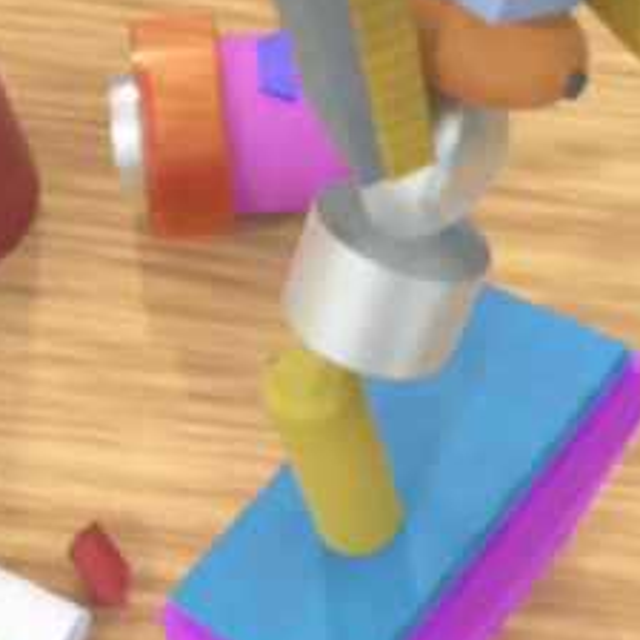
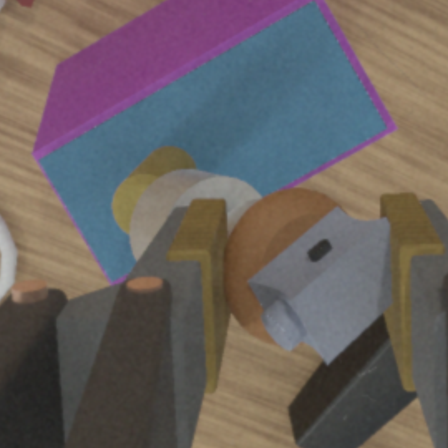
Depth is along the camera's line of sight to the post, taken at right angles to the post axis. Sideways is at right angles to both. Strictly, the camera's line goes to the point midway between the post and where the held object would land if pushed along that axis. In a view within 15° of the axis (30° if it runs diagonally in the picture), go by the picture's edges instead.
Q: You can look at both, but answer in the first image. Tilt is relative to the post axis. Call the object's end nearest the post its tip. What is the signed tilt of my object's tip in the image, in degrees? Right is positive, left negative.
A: -32°
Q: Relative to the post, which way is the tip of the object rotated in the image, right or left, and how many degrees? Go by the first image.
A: Left, 32 degrees
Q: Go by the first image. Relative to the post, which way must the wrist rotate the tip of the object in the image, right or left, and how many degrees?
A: Right, 32 degrees
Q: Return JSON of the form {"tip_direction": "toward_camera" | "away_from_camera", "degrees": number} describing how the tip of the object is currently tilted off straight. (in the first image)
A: {"tip_direction": "toward_camera", "degrees": 9}
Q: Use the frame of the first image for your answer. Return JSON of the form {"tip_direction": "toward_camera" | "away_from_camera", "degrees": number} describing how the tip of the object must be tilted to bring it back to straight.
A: {"tip_direction": "away_from_camera", "degrees": 9}
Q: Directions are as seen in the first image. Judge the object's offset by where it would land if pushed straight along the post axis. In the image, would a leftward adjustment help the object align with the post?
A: Yes
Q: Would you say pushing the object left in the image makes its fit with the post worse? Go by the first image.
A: No
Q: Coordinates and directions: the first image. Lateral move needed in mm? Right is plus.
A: -10.6 mm
